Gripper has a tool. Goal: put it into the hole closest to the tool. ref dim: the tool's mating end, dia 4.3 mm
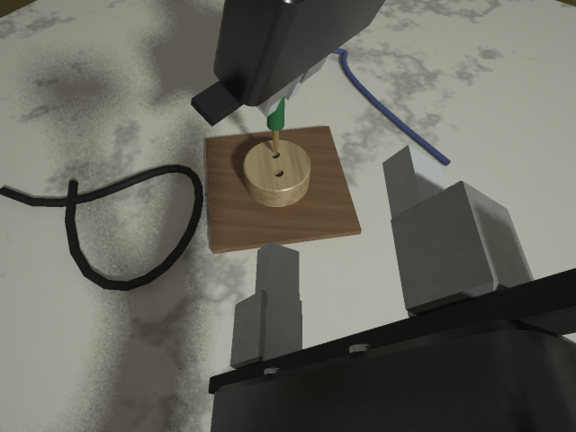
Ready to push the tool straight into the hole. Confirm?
Yes. It's lined up and straight, so guide it straight in.
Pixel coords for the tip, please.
(276, 153)
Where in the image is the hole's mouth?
(275, 154)
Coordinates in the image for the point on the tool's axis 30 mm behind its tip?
(275, 123)
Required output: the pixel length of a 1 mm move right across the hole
1.3
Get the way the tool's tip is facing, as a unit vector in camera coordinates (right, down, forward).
[-0.02, 0.54, 0.84]
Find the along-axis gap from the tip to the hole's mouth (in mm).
2.8 mm
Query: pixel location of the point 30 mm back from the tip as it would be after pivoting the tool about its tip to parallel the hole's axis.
(275, 123)
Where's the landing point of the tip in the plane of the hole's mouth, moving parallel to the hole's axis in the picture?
(276, 155)
